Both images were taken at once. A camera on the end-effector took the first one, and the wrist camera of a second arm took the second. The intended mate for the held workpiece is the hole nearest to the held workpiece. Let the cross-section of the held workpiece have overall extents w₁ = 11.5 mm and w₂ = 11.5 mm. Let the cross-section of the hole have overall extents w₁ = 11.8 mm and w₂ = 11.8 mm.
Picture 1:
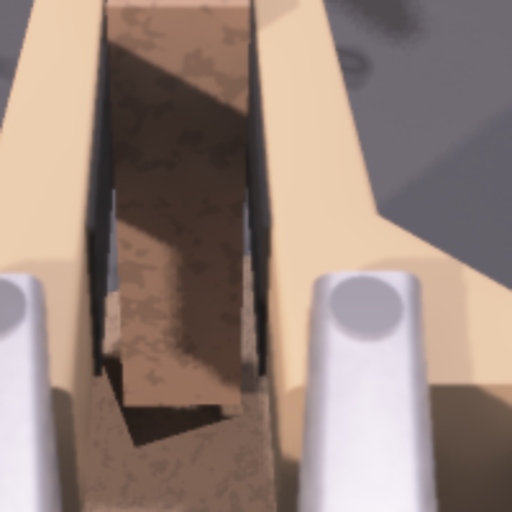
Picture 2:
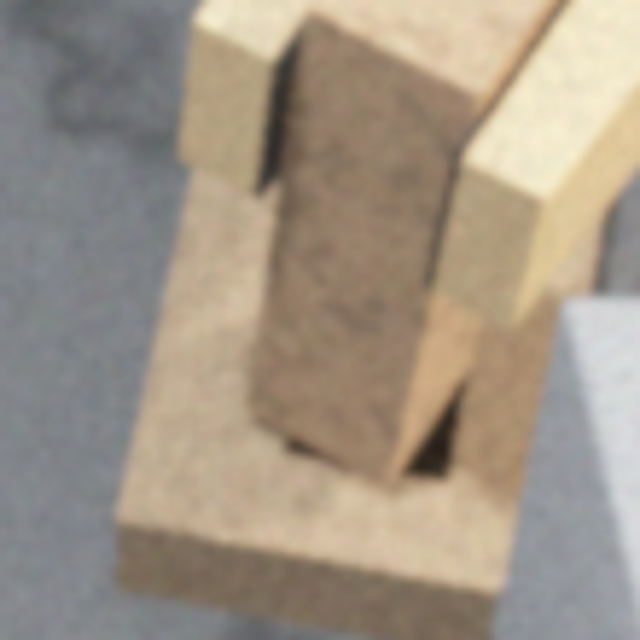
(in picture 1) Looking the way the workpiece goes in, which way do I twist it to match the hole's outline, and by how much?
Counterclockwise, 20°
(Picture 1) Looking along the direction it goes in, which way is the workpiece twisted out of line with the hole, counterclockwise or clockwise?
It's twisted 20° clockwise out of line.
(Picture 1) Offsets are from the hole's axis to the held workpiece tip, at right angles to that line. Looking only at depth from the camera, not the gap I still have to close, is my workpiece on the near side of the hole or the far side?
It's on the far side.
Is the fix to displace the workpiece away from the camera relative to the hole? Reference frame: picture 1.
No
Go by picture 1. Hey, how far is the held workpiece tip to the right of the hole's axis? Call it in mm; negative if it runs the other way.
1.1
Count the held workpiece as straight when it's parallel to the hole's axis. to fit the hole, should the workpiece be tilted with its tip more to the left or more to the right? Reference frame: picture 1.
left
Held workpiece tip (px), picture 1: (182,357)
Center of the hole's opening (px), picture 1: (170,383)
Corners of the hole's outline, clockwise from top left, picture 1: (98,355), (203,325), (245,413), (134,448)
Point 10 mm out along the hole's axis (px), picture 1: (172,316)
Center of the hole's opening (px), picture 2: (377,397)
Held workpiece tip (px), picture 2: (356,388)
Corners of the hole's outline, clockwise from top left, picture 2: (309,313), (473,342), (448,484), (281,453)
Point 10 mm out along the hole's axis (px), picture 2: (388,325)
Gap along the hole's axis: 2.4 mm
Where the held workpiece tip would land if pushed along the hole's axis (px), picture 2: (354,404)
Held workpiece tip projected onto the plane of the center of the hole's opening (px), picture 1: (181,372)
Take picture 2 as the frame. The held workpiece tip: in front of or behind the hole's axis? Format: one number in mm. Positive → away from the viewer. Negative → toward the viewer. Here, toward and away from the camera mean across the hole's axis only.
-0.9
